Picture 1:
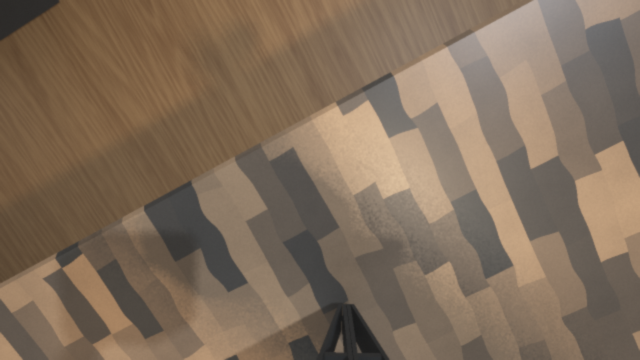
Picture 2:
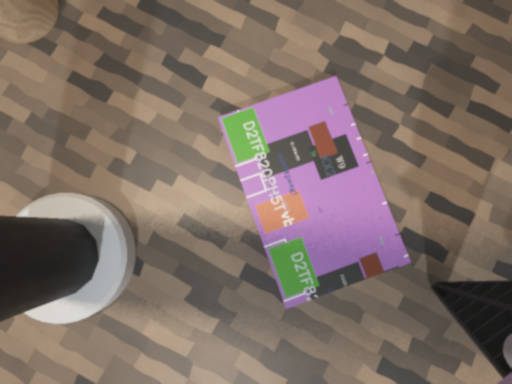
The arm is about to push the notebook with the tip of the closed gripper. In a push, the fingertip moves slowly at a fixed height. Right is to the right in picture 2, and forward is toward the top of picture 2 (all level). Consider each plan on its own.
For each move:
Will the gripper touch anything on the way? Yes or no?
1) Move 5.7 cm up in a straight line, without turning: No
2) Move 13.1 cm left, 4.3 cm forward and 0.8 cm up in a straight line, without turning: Yes
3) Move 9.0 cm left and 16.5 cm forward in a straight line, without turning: Yes
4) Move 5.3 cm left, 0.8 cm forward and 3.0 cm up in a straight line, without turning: No
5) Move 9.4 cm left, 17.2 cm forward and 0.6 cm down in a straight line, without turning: Yes
